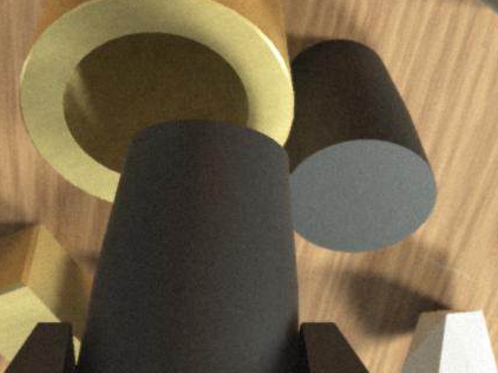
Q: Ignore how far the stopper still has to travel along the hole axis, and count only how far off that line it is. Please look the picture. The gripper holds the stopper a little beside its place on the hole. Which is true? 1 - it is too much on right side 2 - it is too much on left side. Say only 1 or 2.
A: 1
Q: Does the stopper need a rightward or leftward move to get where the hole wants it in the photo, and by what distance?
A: Leftward, 8.1 mm
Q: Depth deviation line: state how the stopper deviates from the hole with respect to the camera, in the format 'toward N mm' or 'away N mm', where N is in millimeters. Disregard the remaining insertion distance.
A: away 2.9 mm
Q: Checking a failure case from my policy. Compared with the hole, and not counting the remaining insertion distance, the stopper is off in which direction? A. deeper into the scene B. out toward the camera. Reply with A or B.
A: A
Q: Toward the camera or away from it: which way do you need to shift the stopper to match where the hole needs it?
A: Toward
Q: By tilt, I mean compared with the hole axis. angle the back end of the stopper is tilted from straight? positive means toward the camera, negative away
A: -25.2°
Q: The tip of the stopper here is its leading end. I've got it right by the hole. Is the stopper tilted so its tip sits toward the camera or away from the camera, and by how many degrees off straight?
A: Tip toward the camera, 25.2°
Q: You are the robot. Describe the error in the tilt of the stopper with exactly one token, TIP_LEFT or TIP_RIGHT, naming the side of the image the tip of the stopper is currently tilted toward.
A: TIP_RIGHT
